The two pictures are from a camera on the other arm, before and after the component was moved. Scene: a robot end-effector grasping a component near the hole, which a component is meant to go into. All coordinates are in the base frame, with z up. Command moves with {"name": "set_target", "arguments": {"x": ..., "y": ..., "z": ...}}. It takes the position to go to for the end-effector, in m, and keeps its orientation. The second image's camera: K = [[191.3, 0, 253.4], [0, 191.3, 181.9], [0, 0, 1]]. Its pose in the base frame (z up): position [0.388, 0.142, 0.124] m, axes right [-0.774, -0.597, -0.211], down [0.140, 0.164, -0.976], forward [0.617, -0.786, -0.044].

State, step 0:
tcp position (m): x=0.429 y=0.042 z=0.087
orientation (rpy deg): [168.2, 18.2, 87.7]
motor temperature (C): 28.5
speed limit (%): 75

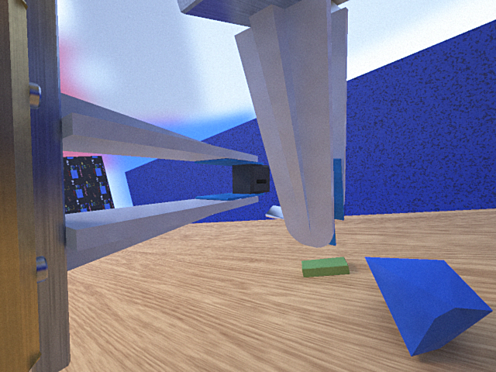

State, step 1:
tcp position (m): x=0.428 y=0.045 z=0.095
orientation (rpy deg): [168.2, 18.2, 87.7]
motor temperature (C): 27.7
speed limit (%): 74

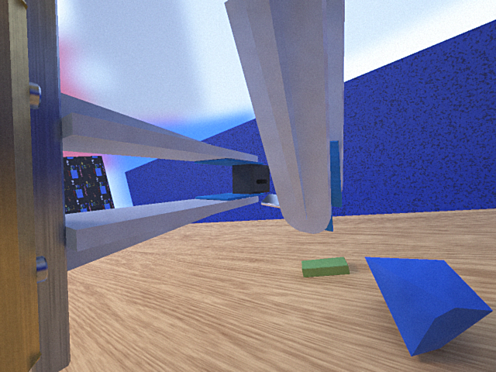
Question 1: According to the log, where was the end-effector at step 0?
x=0.429 y=0.042 z=0.087
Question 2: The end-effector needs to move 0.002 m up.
{"name": "set_target", "arguments": {"x": 0.428, "y": 0.045, "z": 0.097}}
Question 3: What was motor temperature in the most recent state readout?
27.7 C
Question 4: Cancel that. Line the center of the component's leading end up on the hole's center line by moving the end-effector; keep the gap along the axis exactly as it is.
{"name": "set_target", "arguments": {"x": 0.427, "y": 0.043, "z": 0.106}}
